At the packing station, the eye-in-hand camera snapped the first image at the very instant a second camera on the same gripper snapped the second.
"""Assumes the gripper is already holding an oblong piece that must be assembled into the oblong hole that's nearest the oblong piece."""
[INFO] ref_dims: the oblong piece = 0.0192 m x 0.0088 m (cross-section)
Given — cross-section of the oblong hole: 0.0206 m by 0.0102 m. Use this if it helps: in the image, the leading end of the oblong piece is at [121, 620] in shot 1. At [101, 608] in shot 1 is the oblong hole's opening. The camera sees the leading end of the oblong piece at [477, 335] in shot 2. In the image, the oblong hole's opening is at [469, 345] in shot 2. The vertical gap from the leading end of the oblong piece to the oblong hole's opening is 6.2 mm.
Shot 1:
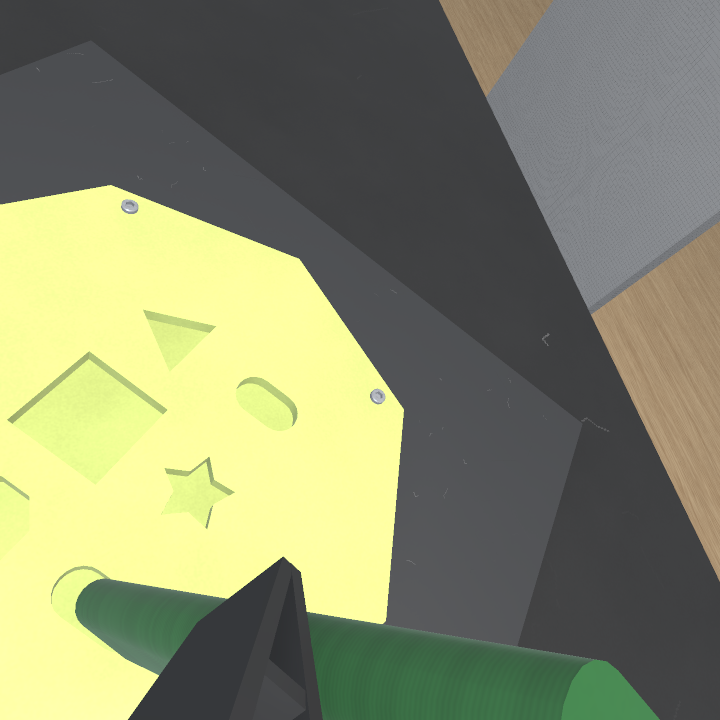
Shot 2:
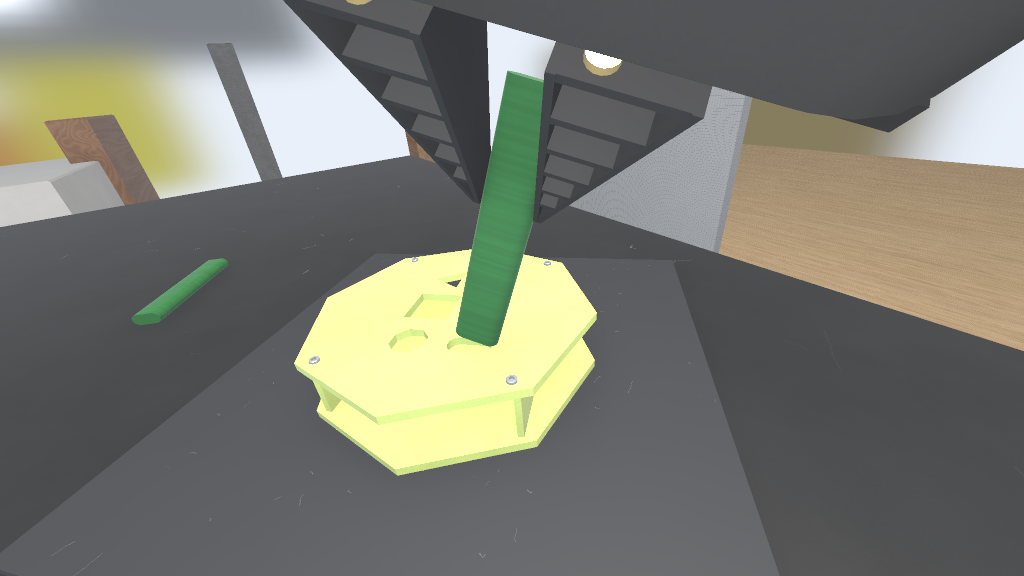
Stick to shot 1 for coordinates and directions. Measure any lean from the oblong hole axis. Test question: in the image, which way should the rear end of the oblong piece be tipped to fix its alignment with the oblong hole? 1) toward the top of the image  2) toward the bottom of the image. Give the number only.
1

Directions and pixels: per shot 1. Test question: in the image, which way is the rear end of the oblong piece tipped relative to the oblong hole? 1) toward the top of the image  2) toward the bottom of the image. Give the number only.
2

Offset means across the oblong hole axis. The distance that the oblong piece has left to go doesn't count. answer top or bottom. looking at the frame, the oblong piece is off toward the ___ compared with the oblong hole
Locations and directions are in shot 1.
bottom

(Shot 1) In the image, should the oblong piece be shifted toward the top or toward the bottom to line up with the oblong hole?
Toward the top

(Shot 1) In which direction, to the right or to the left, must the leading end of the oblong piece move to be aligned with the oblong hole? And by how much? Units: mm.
Left, 3.9 mm

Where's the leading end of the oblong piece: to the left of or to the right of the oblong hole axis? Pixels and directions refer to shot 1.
Right

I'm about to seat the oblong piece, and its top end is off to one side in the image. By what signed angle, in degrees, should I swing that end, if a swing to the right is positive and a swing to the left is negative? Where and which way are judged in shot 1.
-15°
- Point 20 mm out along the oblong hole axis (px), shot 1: [106, 594]
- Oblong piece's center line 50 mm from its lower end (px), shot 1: [246, 662]
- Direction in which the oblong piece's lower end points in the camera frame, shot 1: [-0.63, 0.24, 0.74]
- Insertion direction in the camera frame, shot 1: [-0.41, 0.47, 0.79]
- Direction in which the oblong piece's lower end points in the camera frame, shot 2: [-0.23, 0.80, 0.55]
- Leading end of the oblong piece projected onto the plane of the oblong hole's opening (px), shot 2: [478, 346]
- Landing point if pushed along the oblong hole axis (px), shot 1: [119, 623]

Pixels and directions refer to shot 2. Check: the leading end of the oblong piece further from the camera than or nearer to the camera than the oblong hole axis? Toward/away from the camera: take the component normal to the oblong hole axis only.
Nearer

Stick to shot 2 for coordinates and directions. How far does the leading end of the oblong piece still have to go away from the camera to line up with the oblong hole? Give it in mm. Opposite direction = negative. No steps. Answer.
2.1
